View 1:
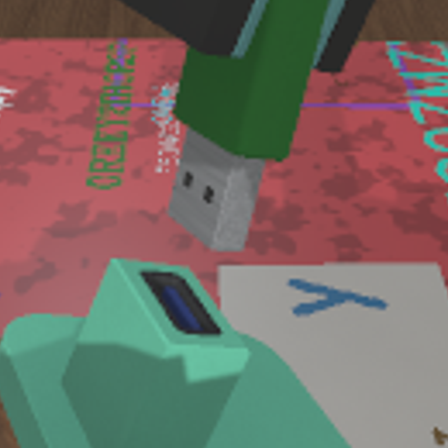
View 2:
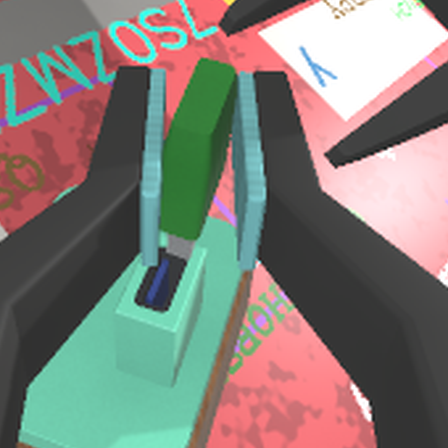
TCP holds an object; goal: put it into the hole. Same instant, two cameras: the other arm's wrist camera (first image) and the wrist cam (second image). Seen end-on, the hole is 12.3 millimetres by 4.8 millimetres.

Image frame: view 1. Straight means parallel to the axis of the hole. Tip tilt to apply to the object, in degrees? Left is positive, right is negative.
+9°

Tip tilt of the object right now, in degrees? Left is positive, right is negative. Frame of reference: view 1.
-9°

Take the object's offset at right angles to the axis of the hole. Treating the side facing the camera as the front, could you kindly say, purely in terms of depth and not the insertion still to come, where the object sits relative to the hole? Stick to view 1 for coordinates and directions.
In front of it

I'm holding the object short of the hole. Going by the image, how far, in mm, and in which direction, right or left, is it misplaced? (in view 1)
0.8 mm, left

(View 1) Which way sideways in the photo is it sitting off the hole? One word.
left

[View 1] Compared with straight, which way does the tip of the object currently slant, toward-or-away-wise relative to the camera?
Toward the camera
